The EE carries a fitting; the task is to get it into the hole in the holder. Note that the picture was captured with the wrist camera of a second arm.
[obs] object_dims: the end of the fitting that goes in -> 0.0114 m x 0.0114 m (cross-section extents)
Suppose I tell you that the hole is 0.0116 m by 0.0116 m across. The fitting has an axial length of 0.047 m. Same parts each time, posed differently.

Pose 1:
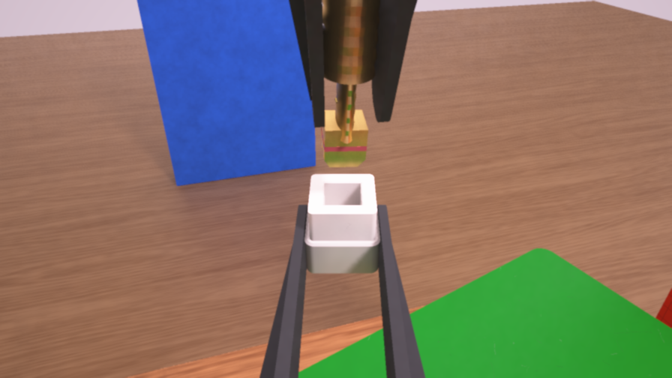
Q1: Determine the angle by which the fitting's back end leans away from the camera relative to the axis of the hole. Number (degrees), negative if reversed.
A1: -1
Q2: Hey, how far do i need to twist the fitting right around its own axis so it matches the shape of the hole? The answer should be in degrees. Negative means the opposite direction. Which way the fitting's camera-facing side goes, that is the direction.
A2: -7
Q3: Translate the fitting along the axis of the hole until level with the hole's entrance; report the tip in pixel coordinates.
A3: [342, 195]

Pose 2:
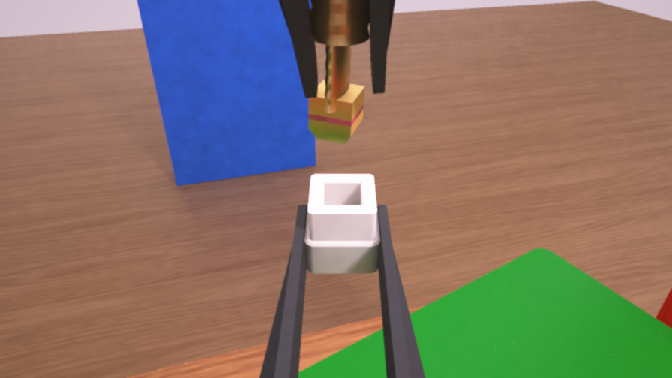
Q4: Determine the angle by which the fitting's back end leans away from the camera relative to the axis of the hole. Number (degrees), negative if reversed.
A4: 2
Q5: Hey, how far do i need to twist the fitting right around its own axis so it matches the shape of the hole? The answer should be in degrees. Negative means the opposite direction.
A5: 18
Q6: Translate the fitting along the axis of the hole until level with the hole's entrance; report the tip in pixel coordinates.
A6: [336, 201]

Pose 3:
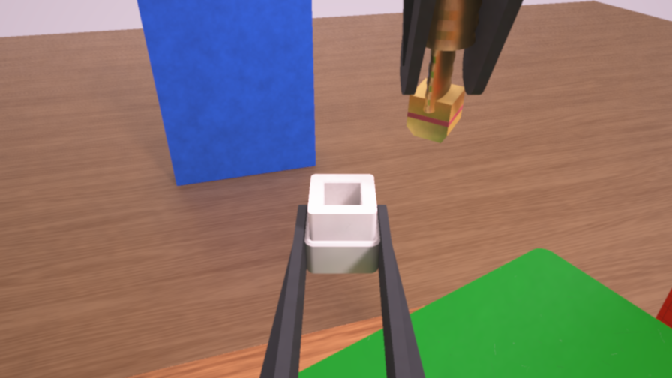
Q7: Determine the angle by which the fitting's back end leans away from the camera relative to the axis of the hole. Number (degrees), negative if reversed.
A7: -2
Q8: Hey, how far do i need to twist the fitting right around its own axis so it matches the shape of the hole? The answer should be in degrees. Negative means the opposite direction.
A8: 29
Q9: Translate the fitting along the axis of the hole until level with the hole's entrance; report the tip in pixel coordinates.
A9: [424, 193]

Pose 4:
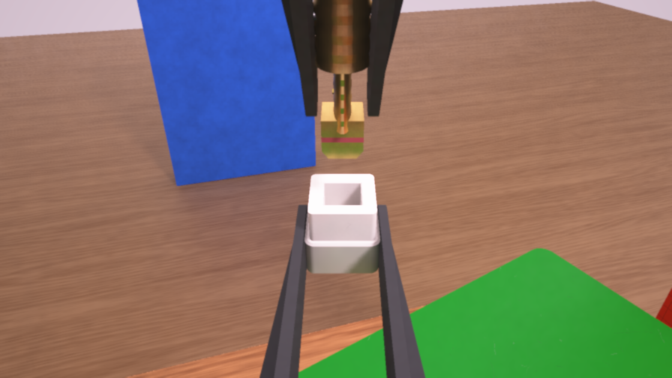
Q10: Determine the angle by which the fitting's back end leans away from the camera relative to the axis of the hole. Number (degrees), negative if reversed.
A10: 0
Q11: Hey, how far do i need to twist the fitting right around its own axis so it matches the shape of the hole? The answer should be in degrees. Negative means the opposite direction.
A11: 0
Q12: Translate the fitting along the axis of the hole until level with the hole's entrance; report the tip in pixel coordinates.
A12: [342, 192]

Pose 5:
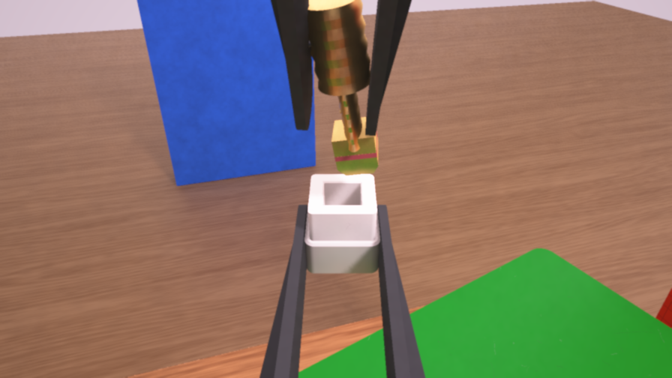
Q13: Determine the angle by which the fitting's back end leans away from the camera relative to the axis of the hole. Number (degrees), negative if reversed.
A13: -1
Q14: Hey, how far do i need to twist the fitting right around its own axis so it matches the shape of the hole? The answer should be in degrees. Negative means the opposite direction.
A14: 4
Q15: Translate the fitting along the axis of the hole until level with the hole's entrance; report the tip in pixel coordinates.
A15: [359, 196]

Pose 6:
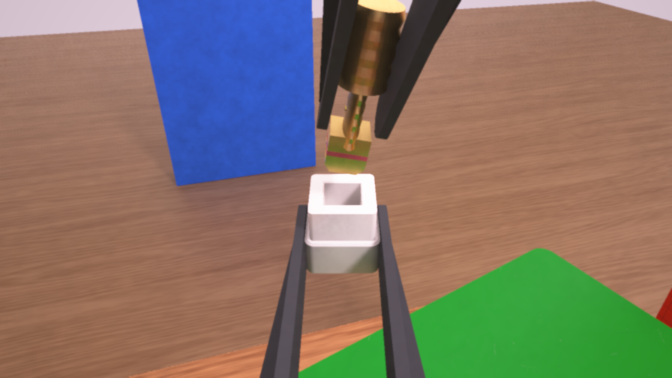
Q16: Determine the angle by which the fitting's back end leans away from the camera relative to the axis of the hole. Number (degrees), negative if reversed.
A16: 0
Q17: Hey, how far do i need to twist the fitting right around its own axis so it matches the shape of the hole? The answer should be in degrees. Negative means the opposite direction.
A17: 0
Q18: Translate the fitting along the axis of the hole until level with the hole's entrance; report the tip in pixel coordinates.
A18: [342, 192]
